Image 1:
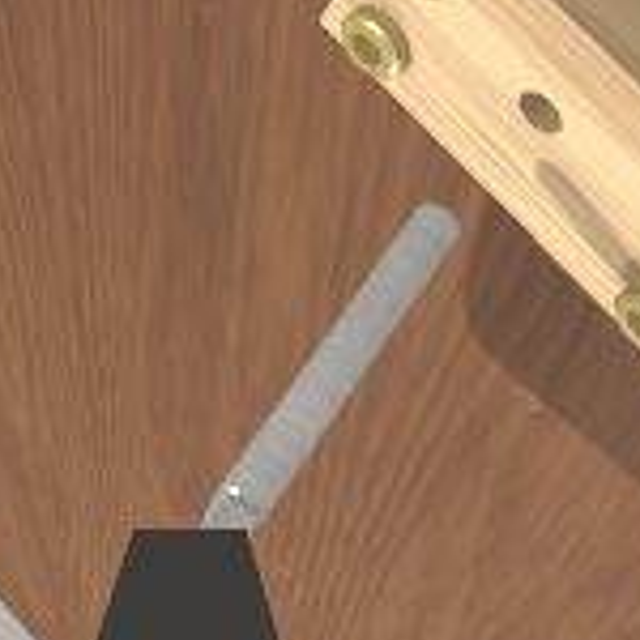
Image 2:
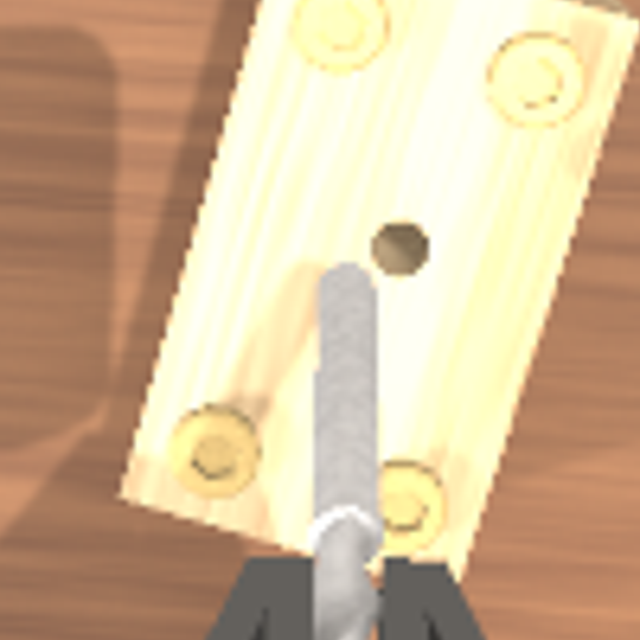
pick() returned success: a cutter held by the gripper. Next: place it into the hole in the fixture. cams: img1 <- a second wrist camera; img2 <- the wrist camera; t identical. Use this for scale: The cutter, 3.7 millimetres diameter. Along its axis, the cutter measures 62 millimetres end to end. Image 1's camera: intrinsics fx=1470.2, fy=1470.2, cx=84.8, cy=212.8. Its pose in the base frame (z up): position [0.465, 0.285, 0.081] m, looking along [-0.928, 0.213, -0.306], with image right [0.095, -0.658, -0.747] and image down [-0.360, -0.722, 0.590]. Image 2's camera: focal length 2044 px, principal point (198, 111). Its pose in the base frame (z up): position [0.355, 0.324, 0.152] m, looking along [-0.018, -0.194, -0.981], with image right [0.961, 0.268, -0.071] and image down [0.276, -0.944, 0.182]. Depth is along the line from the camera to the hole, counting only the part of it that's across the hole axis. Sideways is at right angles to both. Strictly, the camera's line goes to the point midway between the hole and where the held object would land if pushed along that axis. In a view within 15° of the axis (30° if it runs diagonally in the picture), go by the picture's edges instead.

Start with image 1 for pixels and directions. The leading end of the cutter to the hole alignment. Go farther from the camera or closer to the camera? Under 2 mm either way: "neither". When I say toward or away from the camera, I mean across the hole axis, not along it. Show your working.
Image 1: leading end at (441, 217), hole at (540, 112)
Image 2: leading end at (346, 285), hole at (400, 249)
Let g be the gap along the axis, d the offset away from image 1's camera, and s the offset downward in image 1
s ≈ 1.0 mm
In image 1 it looks 10.5 mm out along the axis: 0.83 g + 0.55 d = 10.5
In image 2 it looks -3.6 mm across the axis (right is positive): -0.9 d - 0.44 s = -3.6
Solving: g = 10.3 mm, d = 3.5 mm
=> Closer
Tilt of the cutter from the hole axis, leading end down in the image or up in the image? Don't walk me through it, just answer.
Up
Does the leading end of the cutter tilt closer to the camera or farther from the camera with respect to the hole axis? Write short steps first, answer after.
If it were straight, the cutter would be seen about 62° from end-on
It's seen about 58° from end-on
Its back end leans 62 - 58 = 4° closer to the camera, so its leading end points farther from the camera
=> Farther
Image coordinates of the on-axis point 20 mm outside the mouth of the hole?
(357, 272)
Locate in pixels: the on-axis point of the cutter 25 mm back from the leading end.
(262, 473)
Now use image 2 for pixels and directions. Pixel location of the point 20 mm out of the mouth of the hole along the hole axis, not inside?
(409, 334)
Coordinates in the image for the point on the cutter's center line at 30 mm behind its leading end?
(346, 568)
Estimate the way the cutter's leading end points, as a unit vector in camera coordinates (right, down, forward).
[0.07, -0.39, 0.92]
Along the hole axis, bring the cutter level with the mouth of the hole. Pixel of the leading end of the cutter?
(346, 245)
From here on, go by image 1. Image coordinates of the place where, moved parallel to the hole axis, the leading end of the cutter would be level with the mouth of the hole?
(530, 139)
